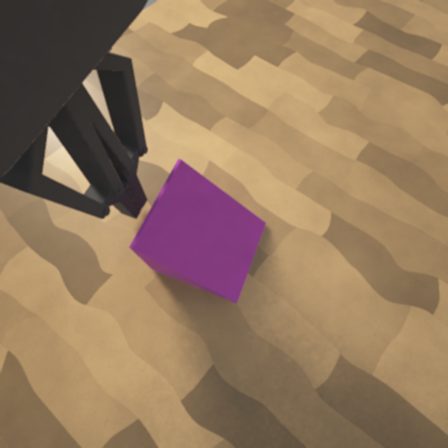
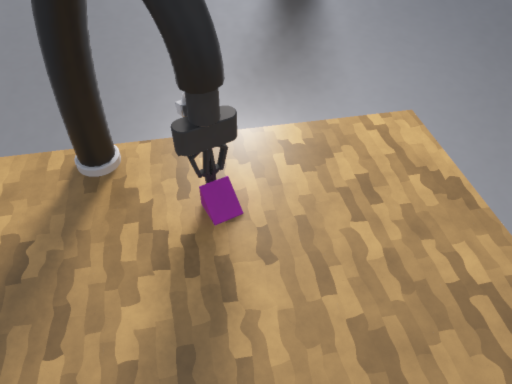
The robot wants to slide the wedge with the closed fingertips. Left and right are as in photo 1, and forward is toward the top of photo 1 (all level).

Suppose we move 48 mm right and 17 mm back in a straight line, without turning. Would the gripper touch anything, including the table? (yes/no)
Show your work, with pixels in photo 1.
Path of the gripper's tip: (134, 206) to (200, 228)
Height above the table: 8 mm to 8 mm
After 21 mm, a finger hits the wedge at (156, 198).
Answer: yes
